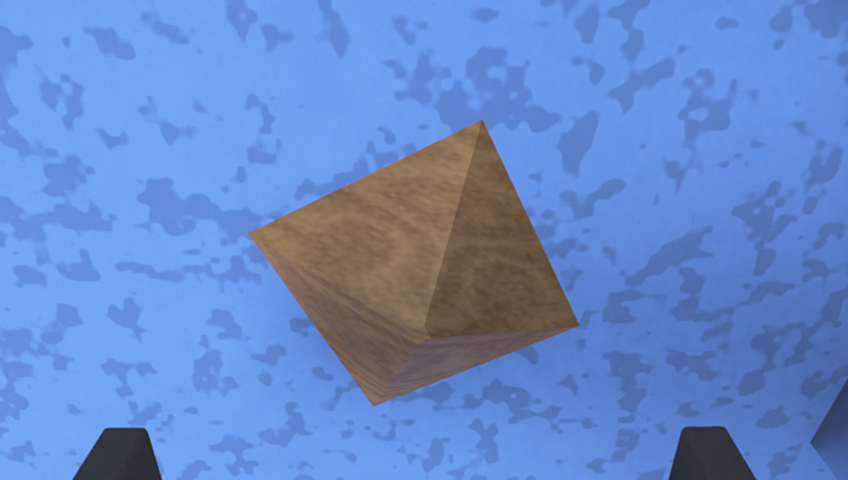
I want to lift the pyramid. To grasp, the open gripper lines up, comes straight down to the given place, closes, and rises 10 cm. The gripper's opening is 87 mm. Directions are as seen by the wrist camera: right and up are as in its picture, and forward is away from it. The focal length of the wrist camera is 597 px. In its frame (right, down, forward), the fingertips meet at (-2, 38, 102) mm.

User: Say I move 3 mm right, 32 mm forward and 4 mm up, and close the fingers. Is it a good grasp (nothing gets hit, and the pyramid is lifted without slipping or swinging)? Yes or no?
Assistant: No

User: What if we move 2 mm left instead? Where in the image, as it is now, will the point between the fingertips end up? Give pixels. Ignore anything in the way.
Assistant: (400, 460)

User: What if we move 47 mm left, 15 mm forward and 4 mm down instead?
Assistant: (173, 453)

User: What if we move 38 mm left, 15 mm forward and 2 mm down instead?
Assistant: (222, 442)

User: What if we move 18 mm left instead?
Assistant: (311, 460)
